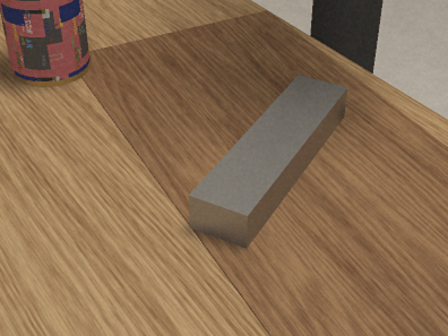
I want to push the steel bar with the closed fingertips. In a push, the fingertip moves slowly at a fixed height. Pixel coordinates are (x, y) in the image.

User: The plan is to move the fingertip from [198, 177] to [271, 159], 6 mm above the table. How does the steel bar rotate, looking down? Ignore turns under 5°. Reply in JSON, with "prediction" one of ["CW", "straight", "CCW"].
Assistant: {"prediction": "CCW"}
